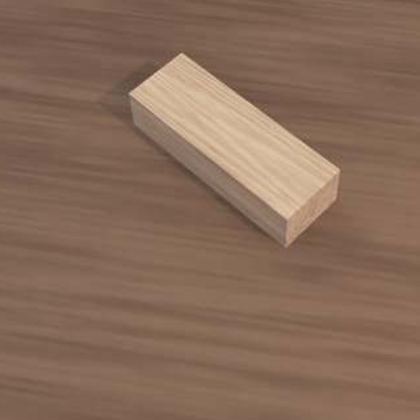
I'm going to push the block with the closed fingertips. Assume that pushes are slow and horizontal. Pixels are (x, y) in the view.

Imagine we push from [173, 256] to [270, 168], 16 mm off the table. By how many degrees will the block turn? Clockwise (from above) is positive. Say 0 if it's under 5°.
-24
